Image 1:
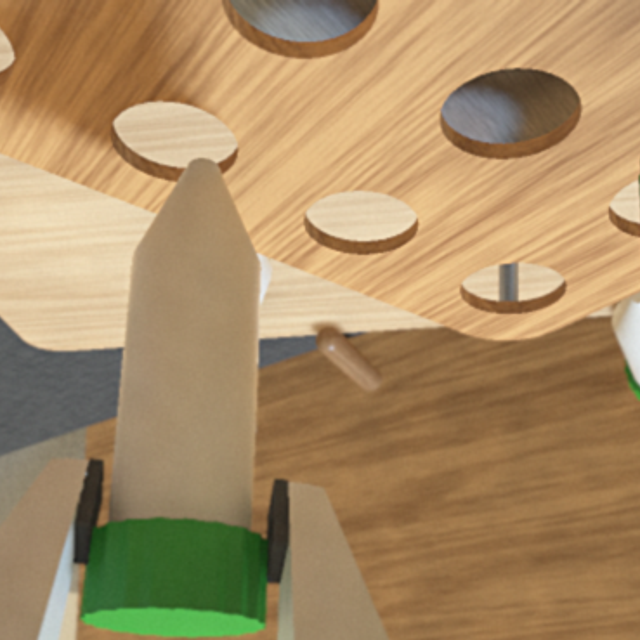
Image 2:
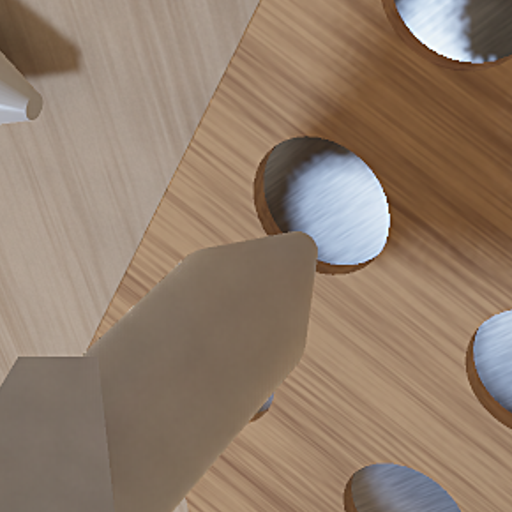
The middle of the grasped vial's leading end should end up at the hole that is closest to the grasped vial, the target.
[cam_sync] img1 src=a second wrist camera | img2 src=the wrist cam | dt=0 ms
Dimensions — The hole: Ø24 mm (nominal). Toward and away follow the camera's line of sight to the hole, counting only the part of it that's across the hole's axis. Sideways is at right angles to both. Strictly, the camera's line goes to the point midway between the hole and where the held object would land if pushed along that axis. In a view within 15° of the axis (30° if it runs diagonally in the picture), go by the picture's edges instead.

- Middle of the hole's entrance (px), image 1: [174, 144]
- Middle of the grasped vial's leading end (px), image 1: [203, 167]
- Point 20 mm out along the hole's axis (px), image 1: [161, 236]
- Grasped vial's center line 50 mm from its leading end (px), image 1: [187, 416]
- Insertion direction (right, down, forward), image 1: [0.07, -0.93, 0.36]
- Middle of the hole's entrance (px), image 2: [319, 207]
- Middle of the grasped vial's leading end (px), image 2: [301, 247]
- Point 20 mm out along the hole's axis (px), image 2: [259, 265]
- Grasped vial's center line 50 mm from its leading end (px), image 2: [129, 429]
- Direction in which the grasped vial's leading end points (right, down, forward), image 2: [0.52, -0.57, 0.64]
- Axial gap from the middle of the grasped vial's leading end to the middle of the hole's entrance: 3.4 mm
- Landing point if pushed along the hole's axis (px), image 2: [311, 237]
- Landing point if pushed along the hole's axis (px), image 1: [205, 152]
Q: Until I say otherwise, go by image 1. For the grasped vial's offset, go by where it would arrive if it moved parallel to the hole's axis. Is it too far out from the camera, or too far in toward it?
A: Too far out from the camera, 0.8 mm.
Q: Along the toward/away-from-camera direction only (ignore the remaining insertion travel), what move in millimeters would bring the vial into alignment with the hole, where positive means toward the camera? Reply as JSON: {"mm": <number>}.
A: {"mm": 0.8}
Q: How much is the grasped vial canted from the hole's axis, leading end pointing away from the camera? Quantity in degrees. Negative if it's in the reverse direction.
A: 0
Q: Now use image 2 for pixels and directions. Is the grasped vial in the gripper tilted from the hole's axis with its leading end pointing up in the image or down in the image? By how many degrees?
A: Up, 1°
